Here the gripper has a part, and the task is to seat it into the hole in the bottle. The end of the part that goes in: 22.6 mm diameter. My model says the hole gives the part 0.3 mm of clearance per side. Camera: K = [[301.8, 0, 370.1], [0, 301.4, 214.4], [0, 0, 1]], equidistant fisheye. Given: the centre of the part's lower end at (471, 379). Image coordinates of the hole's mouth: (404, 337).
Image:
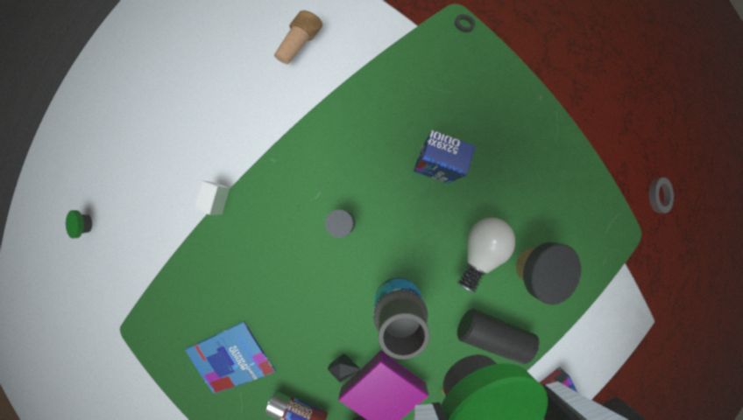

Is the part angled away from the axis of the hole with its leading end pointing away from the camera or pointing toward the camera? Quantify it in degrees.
toward, 1 degree
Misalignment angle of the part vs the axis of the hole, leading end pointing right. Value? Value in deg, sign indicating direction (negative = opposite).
-3
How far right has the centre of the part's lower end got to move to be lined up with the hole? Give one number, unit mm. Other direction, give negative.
-21.4
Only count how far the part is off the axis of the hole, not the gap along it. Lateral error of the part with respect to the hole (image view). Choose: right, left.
Right
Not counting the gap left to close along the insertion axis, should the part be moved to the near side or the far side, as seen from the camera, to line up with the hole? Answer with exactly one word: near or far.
far
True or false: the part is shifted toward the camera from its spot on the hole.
True
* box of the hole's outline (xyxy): [383, 317, 425, 355]
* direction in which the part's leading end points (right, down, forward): [-0.02, -0.01, 1.00]
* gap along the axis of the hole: 64.2 mm
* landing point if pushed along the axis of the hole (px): (439, 319)
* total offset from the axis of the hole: 21.6 mm
